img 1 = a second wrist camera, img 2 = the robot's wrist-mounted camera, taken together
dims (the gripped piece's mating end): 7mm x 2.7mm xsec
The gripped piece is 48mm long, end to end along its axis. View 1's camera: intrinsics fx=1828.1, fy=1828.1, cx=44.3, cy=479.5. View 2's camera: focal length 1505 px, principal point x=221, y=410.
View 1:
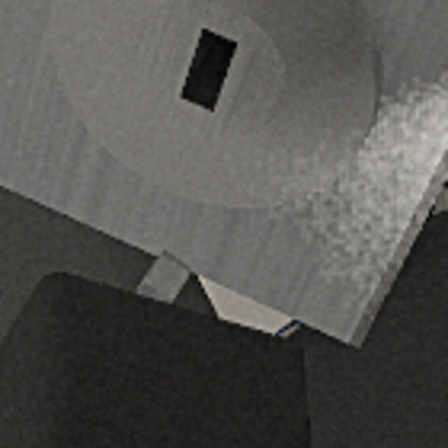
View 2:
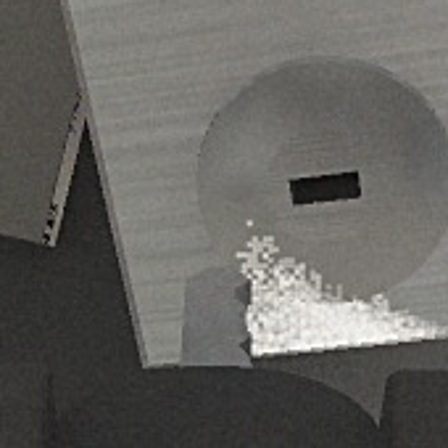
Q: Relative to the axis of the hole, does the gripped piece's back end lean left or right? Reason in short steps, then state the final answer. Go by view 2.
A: Tip at x=220, y=278
30 mm back along its center line: x=217, y=436
If it were straight, that would be at x=189, y=438
The difference has a component of 28.1 px right
At about 11.83 px/mm, that's 28.1 / 11.83 = 2.4 mm
Its back end leans asin(2.4 / 30) = 5° that way, so its tip points left
Answer: Right

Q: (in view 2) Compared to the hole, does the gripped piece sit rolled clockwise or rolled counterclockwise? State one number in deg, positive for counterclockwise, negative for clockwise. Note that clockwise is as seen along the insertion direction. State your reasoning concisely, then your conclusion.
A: Across its tip, its midline runs from x=210, y=278 to x=231, y=278
Matched to the hole, that would run from x=210, y=280 to x=230, y=276
So it's rolled about 11° clockwise
Answer: -11

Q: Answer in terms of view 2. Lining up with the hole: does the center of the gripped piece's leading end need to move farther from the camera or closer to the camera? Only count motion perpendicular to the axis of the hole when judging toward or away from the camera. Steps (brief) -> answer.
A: View 2: tip at x=220, y=278, hole at x=325, y=188
View 1: tip at x=171, y=266, hole at x=208, y=70
Let g be the gap along the axis, d the offset away from view 2's camera, and s the offset to the right in view 2
s ≈ -9.4 mm
In view 2 it looks 9.7 mm out along the axis: 0.39 g + 0.92 d + 0.07 s = 9.7
In view 1 it looks 14.6 mm out along the axis: 0.64 g + 0.09 d - 0.76 s = 14.6
Solving: g = 10.7 mm, d = 6.7 mm
Answer: Closer
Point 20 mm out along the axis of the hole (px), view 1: x=115, y=225
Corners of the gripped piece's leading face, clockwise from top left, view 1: x=163, y=248, x=191, y=266, x=179, y=283, x=152, y=265
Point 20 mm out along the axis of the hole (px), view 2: x=318, y=273
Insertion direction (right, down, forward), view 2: [0.09, -0.52, 0.85]
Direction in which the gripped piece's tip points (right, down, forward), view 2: [0.01, -0.52, 0.86]
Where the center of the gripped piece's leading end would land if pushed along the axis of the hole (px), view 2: x=229, y=233
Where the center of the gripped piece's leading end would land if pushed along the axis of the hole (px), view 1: x=215, y=186
